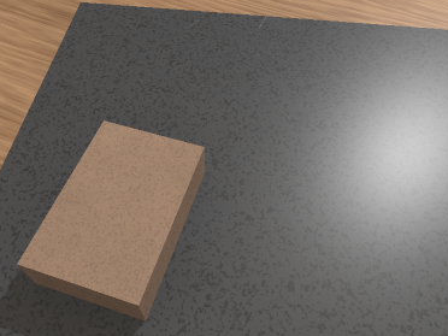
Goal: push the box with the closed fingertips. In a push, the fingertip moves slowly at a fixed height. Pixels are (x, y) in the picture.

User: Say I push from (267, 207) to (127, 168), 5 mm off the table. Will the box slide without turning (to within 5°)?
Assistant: No

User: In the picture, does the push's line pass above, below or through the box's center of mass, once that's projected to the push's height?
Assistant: Above it

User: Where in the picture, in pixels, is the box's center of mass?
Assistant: (122, 212)

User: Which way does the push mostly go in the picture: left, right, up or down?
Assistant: left
